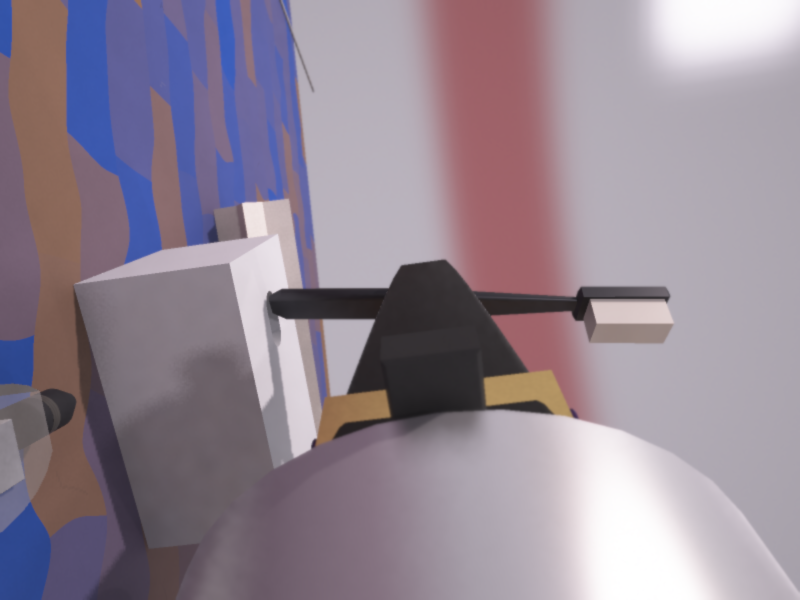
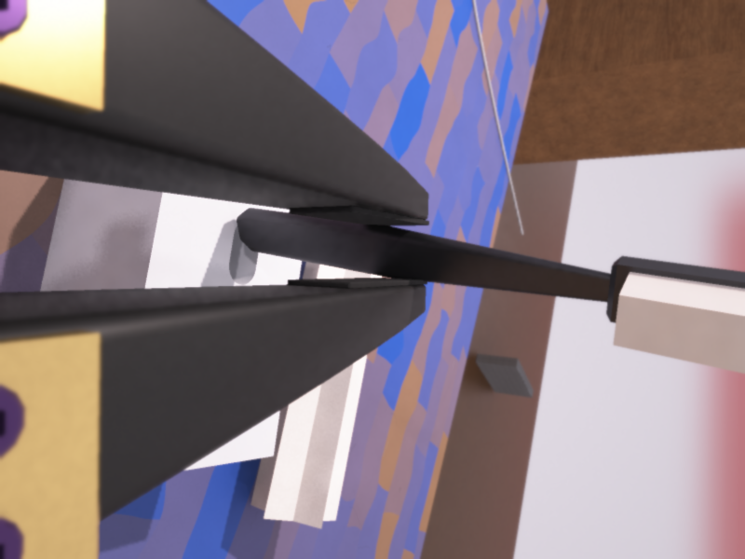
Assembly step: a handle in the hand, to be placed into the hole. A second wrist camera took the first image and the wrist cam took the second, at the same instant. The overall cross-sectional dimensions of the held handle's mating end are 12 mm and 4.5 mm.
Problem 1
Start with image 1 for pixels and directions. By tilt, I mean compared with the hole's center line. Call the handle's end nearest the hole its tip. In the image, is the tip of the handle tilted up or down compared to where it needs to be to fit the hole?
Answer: up

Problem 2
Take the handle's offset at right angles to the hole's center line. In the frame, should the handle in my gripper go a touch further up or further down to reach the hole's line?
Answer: down

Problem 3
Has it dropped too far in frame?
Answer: No

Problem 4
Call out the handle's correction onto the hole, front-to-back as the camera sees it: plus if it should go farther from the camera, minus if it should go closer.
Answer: +5.2 mm

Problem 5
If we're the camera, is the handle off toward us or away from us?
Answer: toward us
